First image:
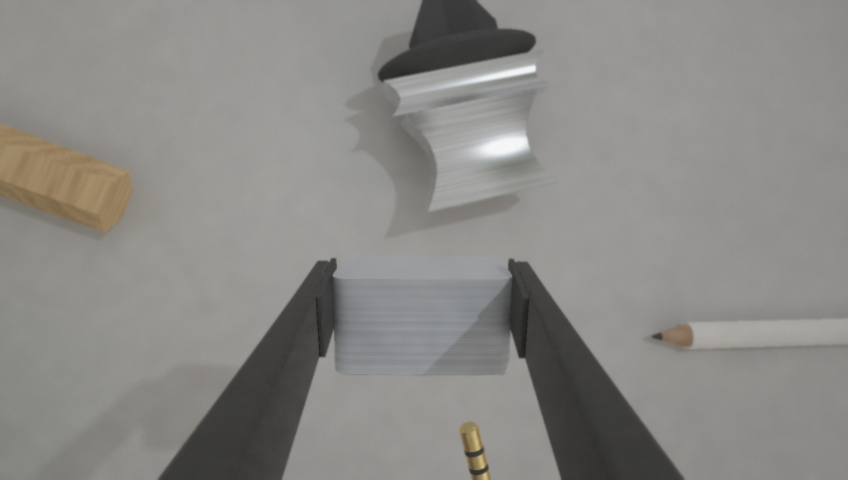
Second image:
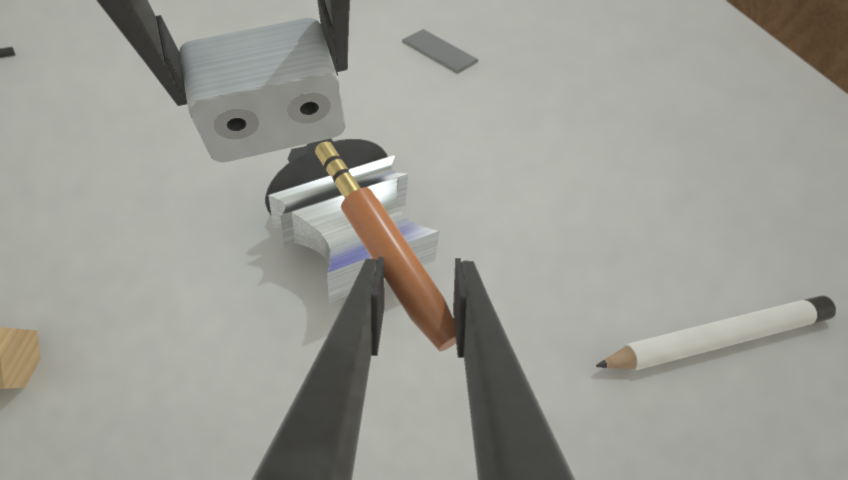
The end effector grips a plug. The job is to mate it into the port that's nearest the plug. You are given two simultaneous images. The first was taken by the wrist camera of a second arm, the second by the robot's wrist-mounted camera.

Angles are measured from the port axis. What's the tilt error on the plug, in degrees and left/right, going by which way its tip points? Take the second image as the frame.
14° left
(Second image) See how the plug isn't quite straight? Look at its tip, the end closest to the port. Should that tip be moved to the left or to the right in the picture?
Right
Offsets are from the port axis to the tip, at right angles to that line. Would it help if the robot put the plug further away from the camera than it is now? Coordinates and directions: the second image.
Yes
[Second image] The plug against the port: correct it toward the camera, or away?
away
